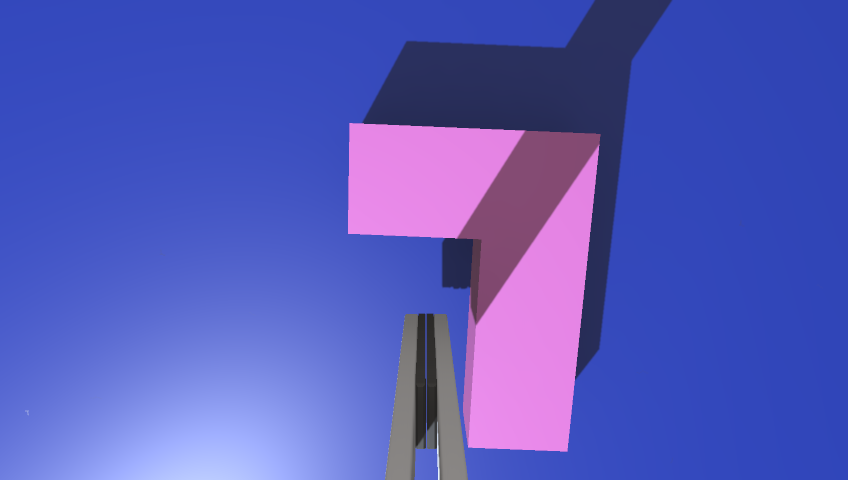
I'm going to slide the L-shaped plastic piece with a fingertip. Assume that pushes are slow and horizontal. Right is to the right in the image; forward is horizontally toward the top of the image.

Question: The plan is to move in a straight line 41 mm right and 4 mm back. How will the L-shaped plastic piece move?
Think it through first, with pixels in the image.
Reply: The push goes from [426, 337] to [574, 349].
In the image, it goes mostly right.
The center of mass is at [493, 259]. Projected to the push's height, it's at [496, 262].
The push's line passes below the center of mass.
Pushing right, below the center of mass, turns it counterclockwise.
Answer: It slides, and turns counterclockwise by about 35° (seen from above).
